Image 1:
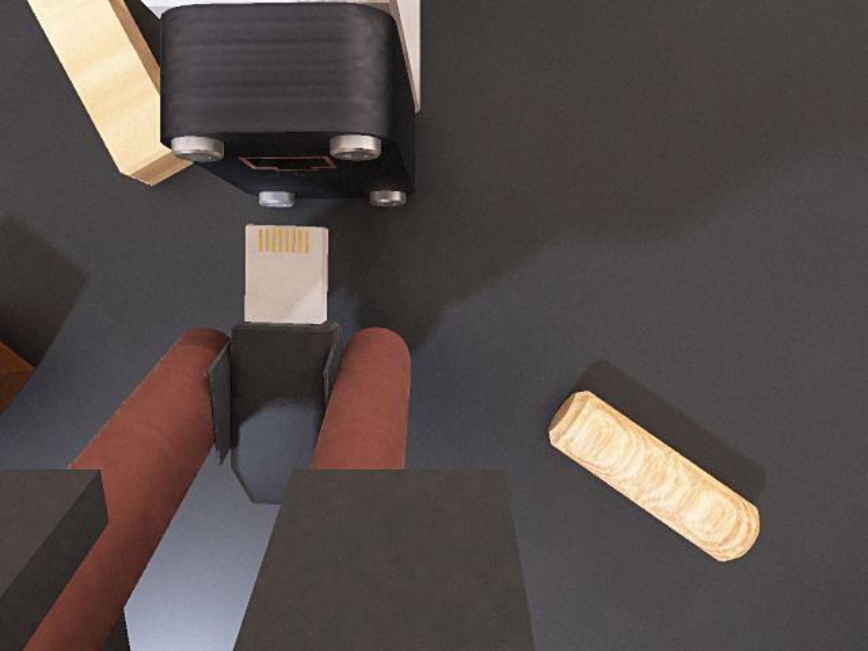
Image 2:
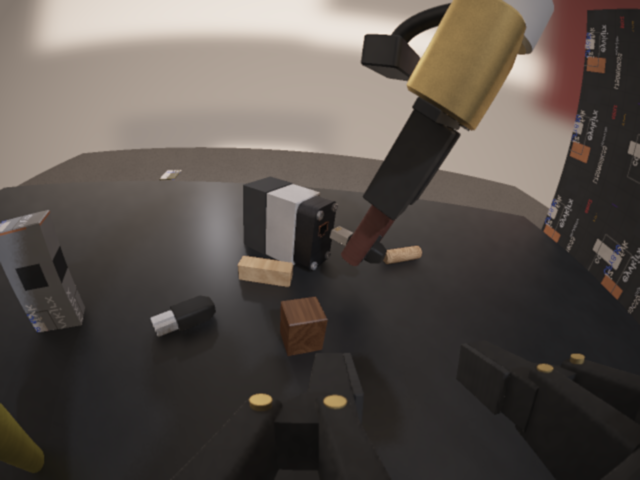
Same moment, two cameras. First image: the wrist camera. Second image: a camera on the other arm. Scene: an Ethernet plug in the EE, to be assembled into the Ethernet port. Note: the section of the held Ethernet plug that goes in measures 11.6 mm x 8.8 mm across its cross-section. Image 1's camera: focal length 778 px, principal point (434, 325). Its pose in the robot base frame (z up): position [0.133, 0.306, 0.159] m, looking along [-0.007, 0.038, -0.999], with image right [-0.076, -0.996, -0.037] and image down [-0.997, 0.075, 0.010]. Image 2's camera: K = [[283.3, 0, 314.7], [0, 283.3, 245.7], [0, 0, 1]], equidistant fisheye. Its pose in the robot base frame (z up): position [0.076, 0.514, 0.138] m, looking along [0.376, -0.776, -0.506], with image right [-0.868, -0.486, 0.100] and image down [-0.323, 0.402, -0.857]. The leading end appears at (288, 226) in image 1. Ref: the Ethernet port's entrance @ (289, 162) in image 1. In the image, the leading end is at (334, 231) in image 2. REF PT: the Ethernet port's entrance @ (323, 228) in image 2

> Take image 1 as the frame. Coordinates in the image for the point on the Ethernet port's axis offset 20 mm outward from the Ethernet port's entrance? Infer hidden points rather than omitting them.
(289, 290)
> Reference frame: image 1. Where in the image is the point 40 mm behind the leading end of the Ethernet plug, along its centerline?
(284, 476)
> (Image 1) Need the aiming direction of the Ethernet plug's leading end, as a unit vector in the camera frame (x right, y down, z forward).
[0.03, -0.99, -0.10]
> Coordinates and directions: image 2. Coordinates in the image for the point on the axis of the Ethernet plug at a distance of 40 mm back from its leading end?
(379, 255)
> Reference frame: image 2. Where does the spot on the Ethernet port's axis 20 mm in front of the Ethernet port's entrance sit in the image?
(345, 237)
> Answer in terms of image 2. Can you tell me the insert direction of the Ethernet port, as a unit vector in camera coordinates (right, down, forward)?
[-0.83, -0.35, 0.43]
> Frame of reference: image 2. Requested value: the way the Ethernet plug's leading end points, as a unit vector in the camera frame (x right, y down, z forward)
[-0.80, -0.44, 0.41]
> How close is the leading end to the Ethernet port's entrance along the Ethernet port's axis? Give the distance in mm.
10 mm
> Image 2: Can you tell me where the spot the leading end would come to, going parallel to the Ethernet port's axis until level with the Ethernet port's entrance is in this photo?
(323, 227)
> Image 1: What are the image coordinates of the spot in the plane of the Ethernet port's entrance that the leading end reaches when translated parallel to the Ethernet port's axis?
(287, 161)
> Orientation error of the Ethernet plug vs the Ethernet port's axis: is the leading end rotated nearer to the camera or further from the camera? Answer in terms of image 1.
Nearer
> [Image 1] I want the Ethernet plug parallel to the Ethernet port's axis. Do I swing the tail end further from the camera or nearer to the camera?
Nearer
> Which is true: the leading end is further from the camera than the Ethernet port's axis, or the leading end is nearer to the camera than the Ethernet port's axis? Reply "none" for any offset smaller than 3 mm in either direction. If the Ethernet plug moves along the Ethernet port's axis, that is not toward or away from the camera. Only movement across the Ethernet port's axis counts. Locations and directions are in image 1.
none
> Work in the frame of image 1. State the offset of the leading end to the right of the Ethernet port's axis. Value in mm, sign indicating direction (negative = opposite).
0
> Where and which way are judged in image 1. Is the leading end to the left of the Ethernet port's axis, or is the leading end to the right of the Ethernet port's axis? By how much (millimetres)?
0 mm
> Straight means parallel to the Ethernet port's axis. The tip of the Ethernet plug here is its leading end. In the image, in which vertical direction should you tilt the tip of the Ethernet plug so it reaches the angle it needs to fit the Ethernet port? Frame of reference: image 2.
Down
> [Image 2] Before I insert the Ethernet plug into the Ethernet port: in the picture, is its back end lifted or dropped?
Dropped
